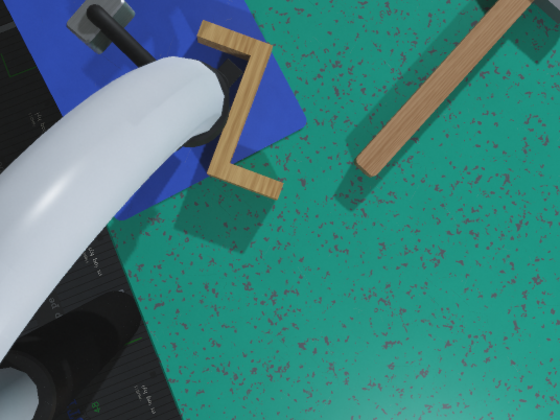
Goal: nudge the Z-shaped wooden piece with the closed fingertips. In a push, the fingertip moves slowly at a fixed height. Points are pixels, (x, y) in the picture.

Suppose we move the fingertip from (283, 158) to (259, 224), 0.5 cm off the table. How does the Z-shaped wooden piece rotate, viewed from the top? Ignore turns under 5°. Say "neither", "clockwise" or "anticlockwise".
clockwise
